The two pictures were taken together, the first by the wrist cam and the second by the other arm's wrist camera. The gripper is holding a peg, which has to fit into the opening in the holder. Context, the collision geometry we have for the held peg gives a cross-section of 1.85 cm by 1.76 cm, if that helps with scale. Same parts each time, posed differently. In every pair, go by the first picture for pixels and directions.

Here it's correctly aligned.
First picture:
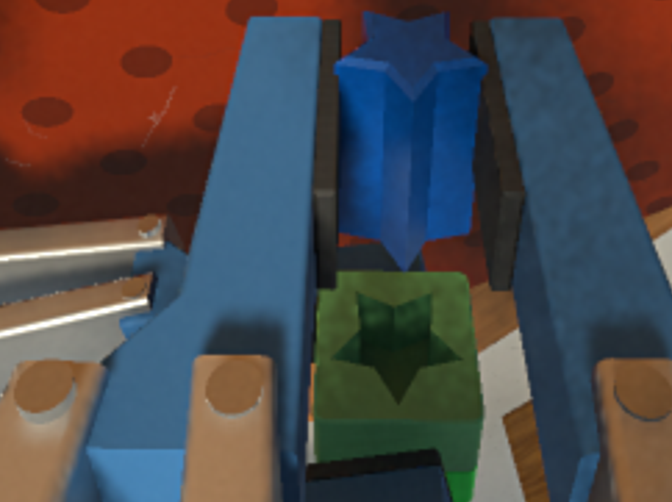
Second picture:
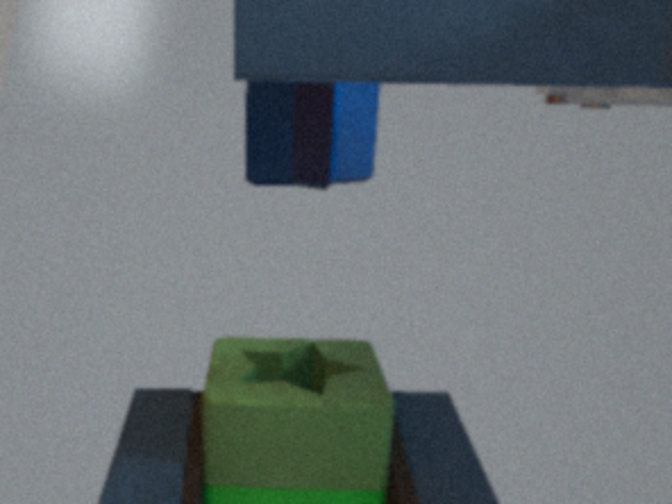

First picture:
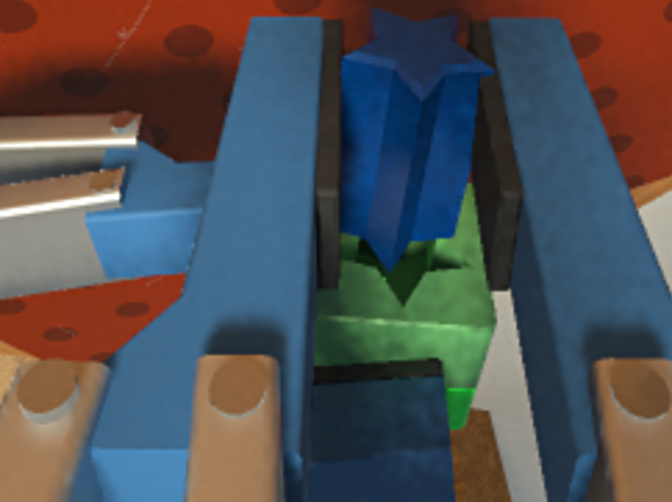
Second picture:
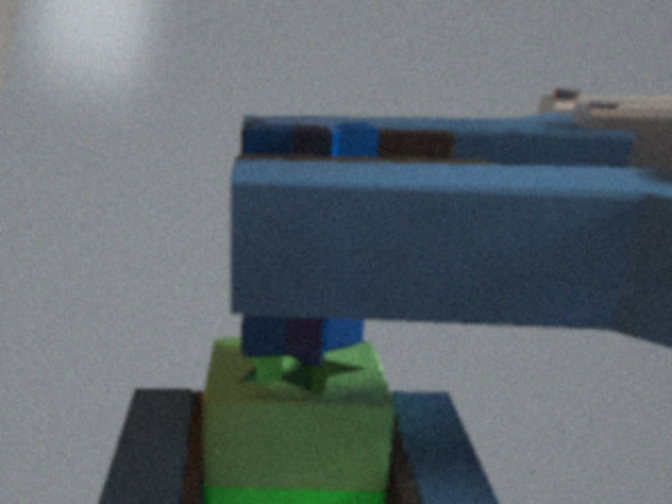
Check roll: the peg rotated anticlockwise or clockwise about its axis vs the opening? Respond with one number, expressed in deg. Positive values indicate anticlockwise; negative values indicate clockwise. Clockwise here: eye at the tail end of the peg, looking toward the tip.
0

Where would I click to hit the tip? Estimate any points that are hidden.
x=386, y=219

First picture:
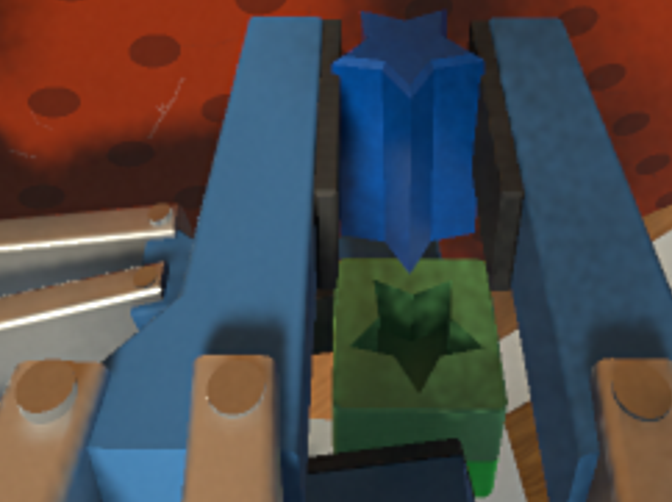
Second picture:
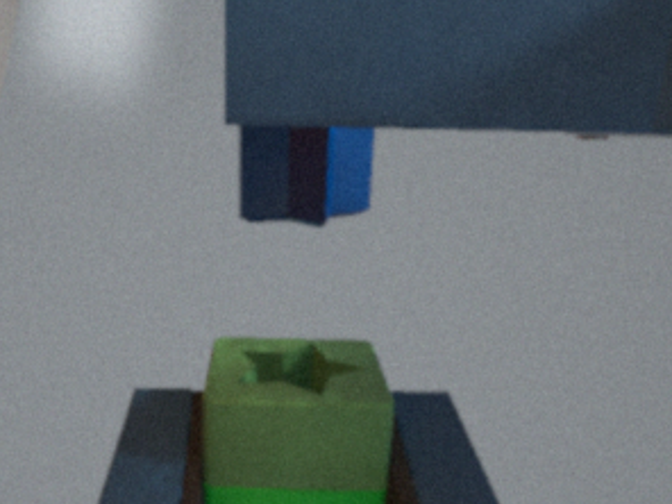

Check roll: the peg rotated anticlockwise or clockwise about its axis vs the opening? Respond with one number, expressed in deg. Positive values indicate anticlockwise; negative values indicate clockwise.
0

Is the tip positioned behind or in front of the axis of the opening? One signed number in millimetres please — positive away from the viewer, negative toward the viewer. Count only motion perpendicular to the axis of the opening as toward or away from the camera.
0.3

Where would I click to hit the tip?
x=406, y=220

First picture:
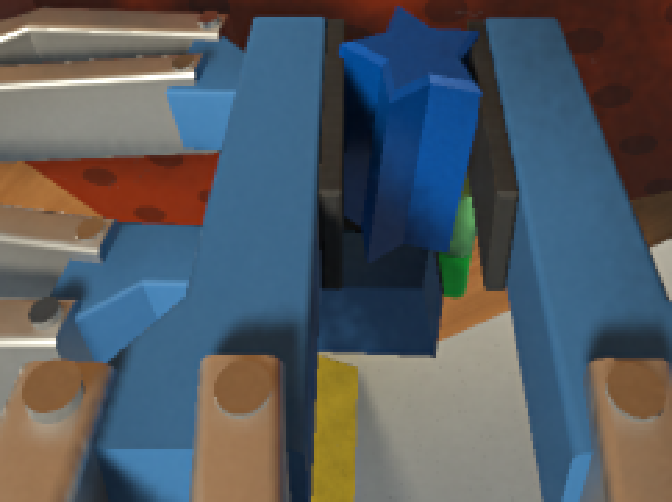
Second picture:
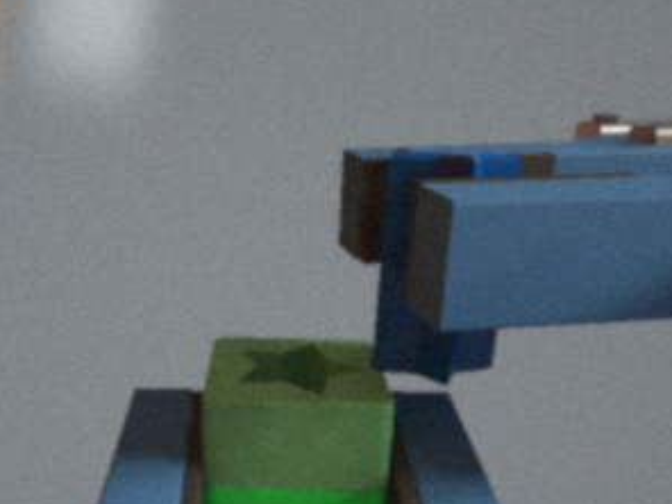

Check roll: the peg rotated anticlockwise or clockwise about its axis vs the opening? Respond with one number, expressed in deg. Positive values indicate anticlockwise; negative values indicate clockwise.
-11

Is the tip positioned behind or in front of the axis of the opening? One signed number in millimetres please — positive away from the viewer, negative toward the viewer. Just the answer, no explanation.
-19.5

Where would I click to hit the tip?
x=392, y=215

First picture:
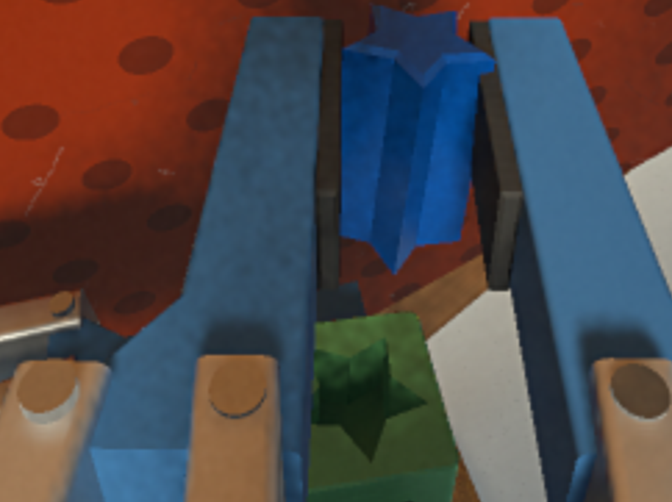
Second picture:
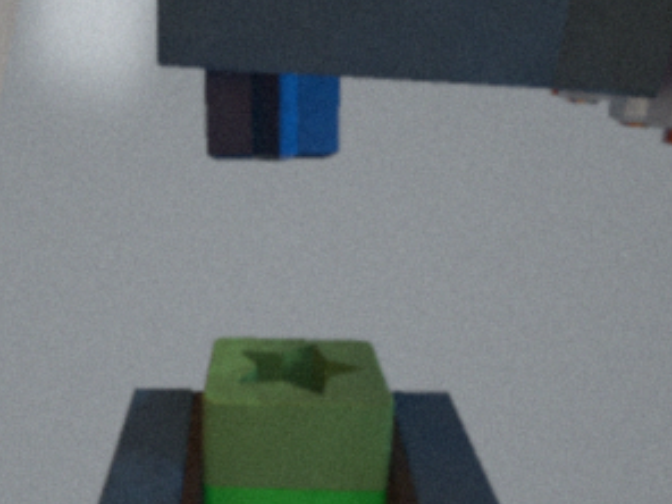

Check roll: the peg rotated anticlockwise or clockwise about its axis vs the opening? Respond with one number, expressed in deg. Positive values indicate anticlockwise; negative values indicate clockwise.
-11

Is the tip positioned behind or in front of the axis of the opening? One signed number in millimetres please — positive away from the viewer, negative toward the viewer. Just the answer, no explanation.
5.5

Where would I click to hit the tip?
x=390, y=224
